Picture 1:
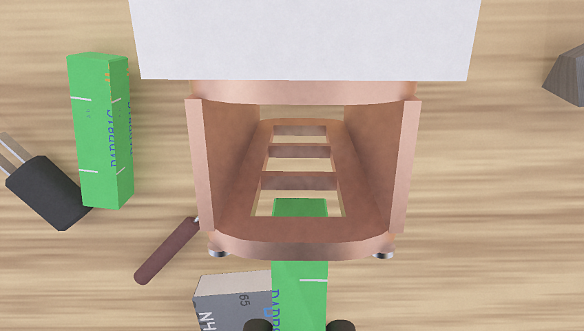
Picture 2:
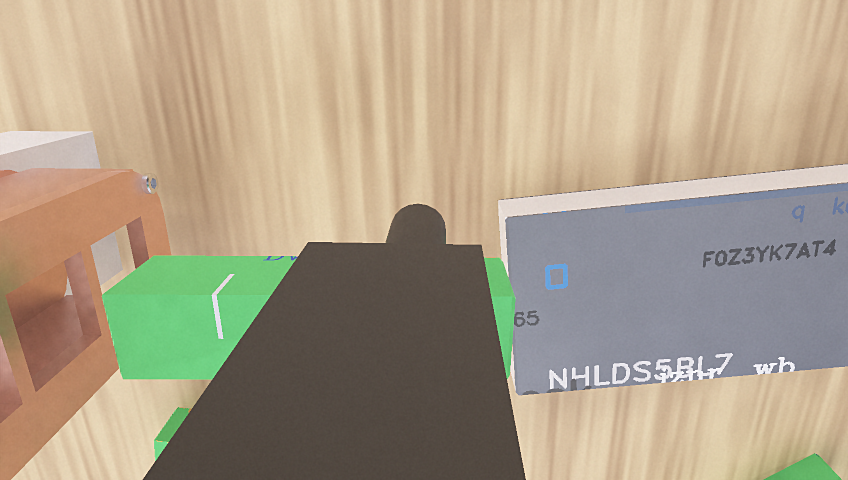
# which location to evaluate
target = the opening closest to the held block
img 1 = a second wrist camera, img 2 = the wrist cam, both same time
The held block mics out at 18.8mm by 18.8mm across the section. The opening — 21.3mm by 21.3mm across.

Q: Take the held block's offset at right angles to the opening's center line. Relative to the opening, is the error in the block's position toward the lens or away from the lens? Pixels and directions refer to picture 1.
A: Away from the lens
